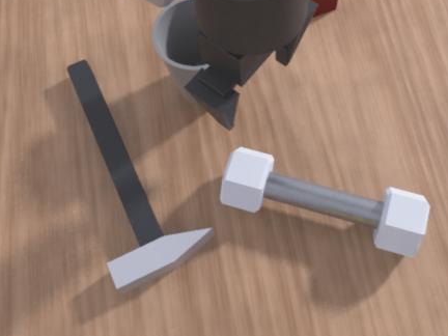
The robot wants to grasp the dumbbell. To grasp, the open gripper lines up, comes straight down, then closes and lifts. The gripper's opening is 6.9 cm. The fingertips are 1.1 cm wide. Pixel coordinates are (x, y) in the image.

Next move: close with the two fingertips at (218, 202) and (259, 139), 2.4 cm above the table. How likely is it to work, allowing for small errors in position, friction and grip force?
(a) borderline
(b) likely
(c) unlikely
c
